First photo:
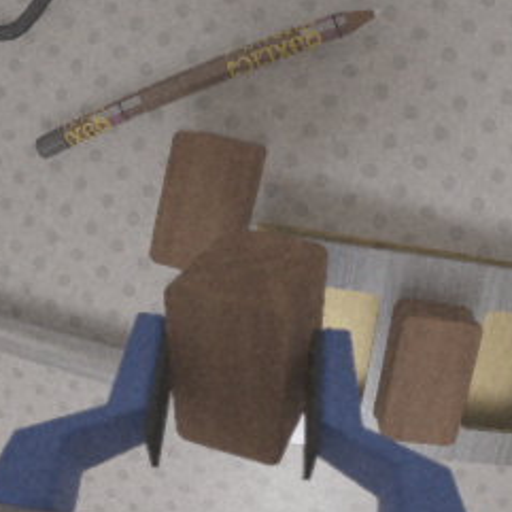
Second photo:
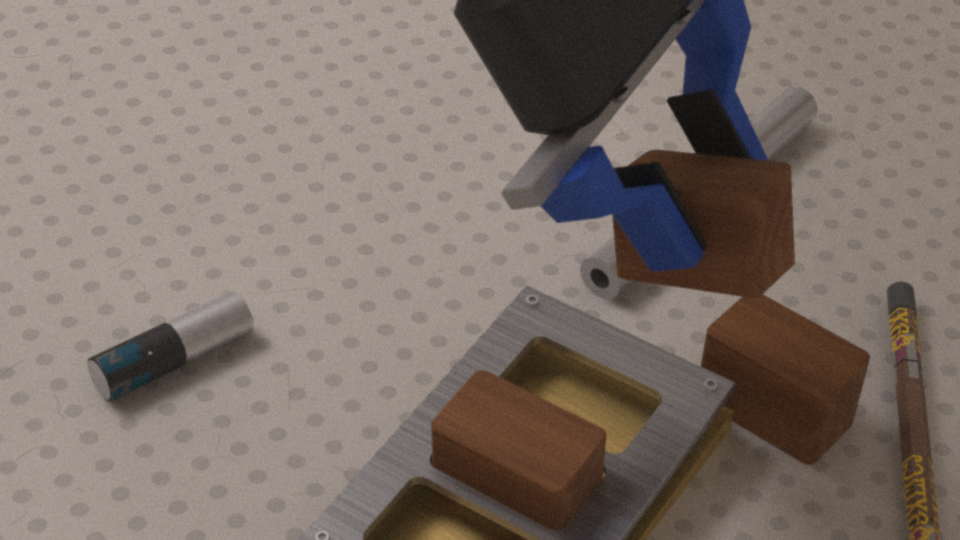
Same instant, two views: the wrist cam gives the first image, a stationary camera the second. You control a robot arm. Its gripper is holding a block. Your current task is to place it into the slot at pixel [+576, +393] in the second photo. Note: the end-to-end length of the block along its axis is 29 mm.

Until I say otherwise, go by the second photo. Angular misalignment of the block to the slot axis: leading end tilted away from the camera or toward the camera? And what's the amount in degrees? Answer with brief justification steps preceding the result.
If it were straight, the block would be seen about 45° from end-on
It's seen about 67° from end-on
Its tail end leans 67 - 45 = 22° away from the camera, so its leading end points toward the camera
So: toward, 22°
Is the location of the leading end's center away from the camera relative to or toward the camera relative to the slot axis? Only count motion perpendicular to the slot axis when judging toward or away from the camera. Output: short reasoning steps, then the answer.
The second photo: leading end at (705,270), slot at (576,393)
The first photo: leading end at (271,312), slot at (330,353)
Let g be the gap along the axis, d the offset away from the second photo's camera, and s the offset to the right in the second photo
s ≈ 32.4 mm
In the second photo it looks 35.1 mm out along the axis: 0.65 g + 0.76 d - 0.04 s = 35.1
In the first photo it looks -12.9 mm across the axis (right is positive): -0.98 d - 0.2 s = -12.9
Solving: g = 48.3 mm, d = 6.6 mm
So: away
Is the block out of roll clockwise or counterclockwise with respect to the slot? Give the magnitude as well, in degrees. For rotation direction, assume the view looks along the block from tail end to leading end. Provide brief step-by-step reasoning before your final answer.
Across its leading end, its midline runs from (637,261) to (777,280)
Matched to the slot, that would run from (638,260) to (776,281)
So it's rolled about 2° counterclockwise
So: counterclockwise, 2°
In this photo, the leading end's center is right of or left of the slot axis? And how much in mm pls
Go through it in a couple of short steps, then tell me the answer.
Leading end at (705,270), slot at (576,393)
Gap along the axis ≈ 48.0 mm
Pushed straight in, it lands at (690,387)
Its miss has a component of 112.9 px right
Scale that way ≈ 3.49 px/mm
Offset = 112.9 / 3.49 = 32.3 mm
So: right, 32.3 mm
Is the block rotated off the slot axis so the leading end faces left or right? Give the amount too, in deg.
right, 9°
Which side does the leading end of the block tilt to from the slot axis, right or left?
right
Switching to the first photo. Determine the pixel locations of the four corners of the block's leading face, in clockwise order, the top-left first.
(223,225), (327,245), (315,390), (226,367)
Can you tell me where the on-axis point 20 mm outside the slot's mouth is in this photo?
(332,377)
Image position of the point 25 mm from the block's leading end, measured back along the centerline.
(230,374)
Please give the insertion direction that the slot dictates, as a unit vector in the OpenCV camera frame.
[0.08, -0.27, 0.96]
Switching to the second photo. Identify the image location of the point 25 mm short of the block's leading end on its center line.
(700,183)
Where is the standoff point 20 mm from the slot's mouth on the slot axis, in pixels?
(579,346)
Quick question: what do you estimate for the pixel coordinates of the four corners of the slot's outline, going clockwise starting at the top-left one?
(536,332), (667,395), (618,457), (486,391)
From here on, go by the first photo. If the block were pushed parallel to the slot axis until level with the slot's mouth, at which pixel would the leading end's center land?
(279,268)
